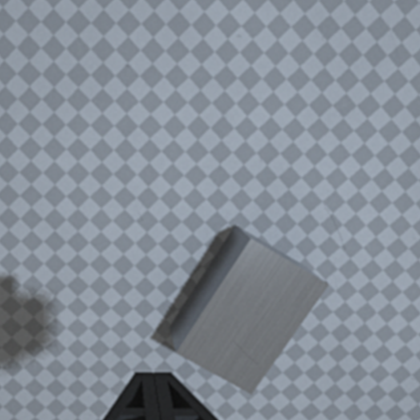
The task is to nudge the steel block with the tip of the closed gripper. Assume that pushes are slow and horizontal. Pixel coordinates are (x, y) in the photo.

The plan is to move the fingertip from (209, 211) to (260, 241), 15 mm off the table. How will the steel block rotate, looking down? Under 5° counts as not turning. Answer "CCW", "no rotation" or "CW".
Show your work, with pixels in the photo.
In the photo, it goes mostly right.
The center of mass is at (243, 307).
The push's line passes above the center of mass.
Pushing right, above the center of mass, turns it clockwise.
Answer: CW
